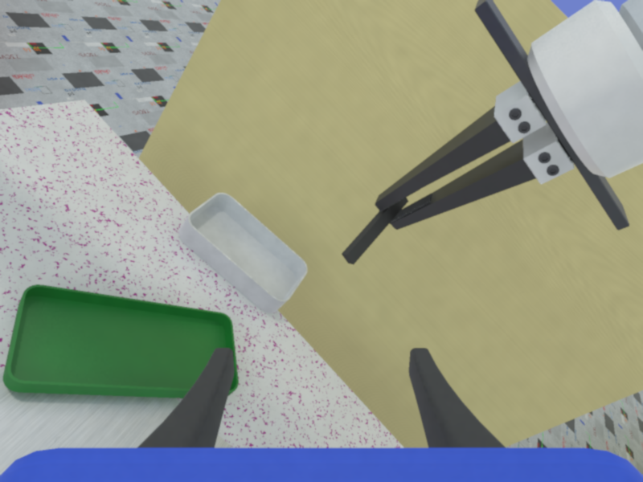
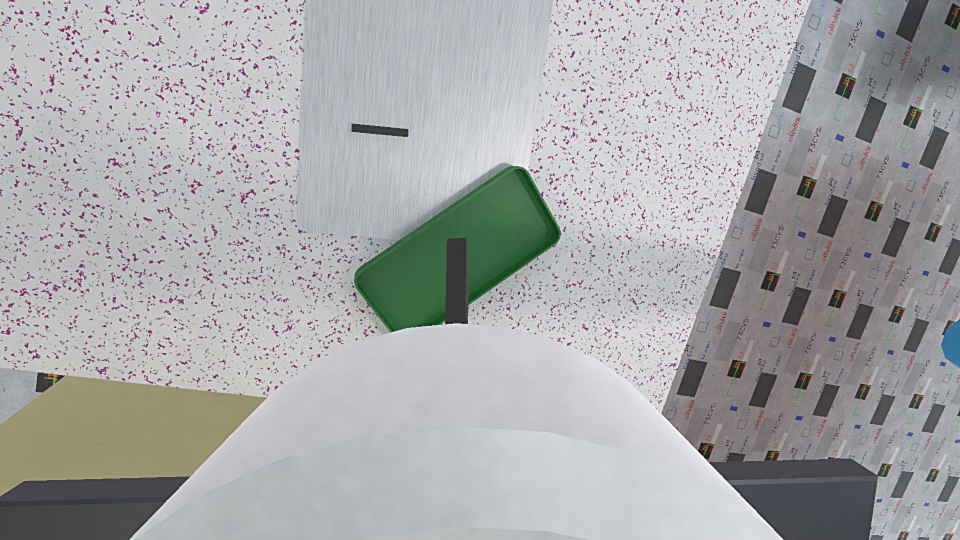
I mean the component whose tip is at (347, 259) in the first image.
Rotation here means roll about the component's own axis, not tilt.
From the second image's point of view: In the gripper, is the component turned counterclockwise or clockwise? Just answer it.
counterclockwise
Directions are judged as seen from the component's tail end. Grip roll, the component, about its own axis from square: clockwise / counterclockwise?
counterclockwise
